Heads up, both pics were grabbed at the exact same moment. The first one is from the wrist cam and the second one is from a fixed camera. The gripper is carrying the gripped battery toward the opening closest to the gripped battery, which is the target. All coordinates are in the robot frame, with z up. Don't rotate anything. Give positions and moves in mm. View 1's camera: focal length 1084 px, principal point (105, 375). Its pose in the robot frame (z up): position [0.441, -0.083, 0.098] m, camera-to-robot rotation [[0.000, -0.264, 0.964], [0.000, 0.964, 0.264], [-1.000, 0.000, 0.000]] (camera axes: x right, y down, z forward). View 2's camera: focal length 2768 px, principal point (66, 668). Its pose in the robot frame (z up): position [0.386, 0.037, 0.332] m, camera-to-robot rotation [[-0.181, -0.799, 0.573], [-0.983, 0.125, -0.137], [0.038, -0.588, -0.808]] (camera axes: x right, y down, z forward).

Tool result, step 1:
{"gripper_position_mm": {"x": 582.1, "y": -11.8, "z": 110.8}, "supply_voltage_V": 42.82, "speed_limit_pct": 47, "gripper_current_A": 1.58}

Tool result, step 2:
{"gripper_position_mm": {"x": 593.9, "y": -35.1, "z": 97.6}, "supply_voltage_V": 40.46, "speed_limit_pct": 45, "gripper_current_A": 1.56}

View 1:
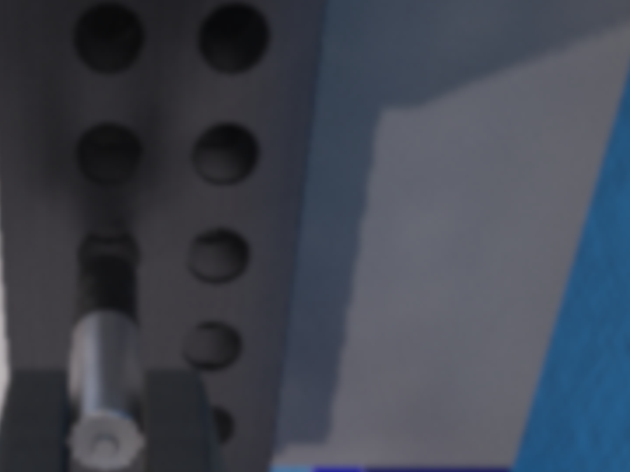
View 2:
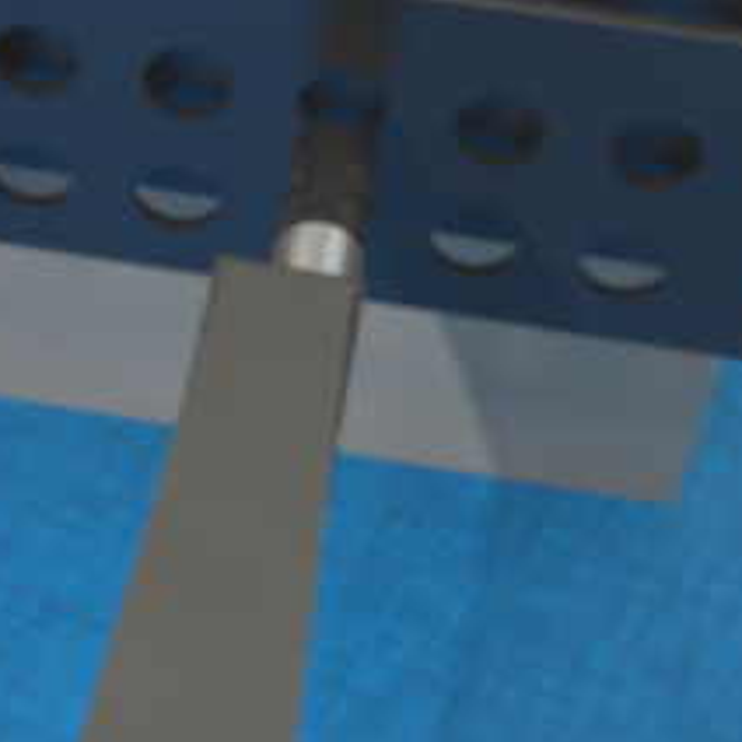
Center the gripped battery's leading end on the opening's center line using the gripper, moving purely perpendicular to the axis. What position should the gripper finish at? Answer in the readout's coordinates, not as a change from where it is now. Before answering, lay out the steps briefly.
Now at {"x": 593.9, "y": -35.1, "z": 97.6}
Move by {"x": 0.1, "y": 0.2, "z": -0.3}
x: 593.9 + 0.1 = 594.0
y: -35.1 + 0.2 = -34.9
z: 97.6 - 0.3 = 97.3
=> {"x": 594.0, "y": -34.9, "z": 97.3}
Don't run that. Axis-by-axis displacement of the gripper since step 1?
{"x": 11.8, "y": -23.3, "z": -13.2}
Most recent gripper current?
1.56 A
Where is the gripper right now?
{"x": 593.9, "y": -35.1, "z": 97.6}
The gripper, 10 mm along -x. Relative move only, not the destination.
{"x": -10.0, "y": 0.0, "z": 0.0}
